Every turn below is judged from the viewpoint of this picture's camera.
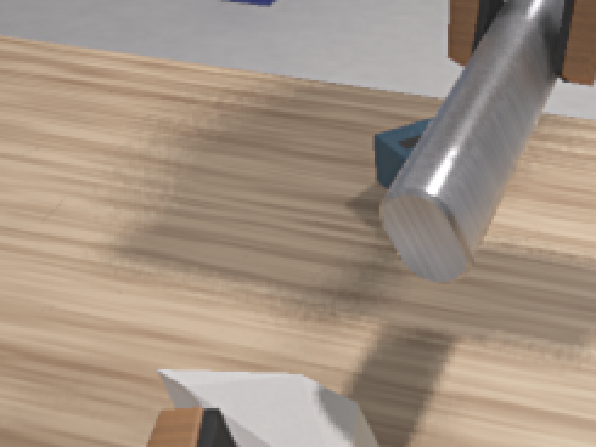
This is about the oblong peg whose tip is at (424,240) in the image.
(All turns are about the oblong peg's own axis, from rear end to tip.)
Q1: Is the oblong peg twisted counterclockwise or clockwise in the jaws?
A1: Counterclockwise
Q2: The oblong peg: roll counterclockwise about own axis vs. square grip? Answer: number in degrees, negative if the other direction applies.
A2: 23
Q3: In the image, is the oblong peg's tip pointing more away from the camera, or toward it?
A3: Toward
